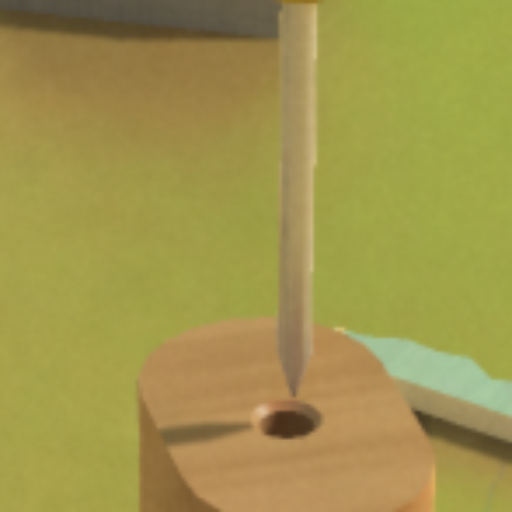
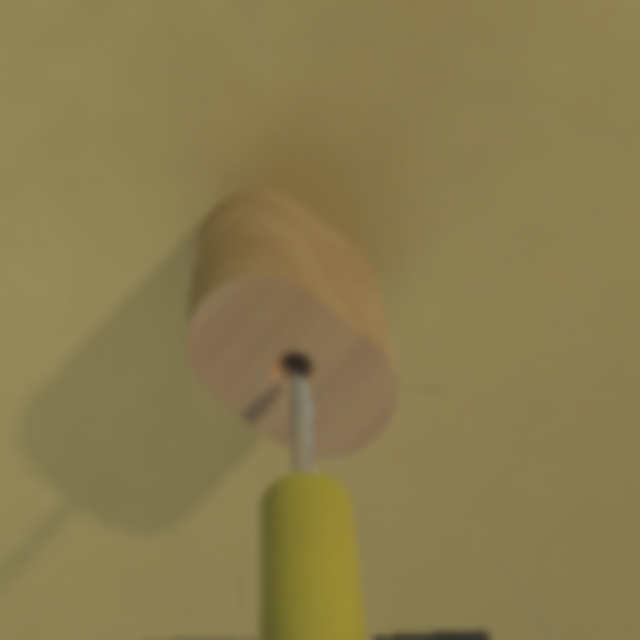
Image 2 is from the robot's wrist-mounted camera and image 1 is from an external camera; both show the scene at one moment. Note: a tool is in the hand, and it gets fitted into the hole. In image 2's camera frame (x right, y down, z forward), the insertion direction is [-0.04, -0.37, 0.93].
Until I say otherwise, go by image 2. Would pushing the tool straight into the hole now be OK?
Yes. It's lined up and straight, so slide it straight in.
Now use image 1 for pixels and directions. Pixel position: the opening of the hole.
(286, 419)
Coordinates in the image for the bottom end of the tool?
(293, 395)
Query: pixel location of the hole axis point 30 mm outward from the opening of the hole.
(292, 33)
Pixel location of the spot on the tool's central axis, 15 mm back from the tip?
(296, 206)
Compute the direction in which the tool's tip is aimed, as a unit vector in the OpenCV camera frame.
[0.00, 0.88, 0.47]
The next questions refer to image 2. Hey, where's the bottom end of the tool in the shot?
(298, 375)
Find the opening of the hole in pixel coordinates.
(293, 369)
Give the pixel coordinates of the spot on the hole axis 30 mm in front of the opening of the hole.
(300, 488)
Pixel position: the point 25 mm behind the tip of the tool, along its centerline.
(303, 473)
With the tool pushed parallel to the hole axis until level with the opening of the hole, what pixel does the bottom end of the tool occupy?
(297, 368)
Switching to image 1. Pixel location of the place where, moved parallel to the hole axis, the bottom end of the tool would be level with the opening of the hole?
(293, 420)
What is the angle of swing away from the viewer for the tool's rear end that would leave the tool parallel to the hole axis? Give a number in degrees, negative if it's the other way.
0.0
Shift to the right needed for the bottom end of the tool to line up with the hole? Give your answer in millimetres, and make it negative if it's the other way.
0
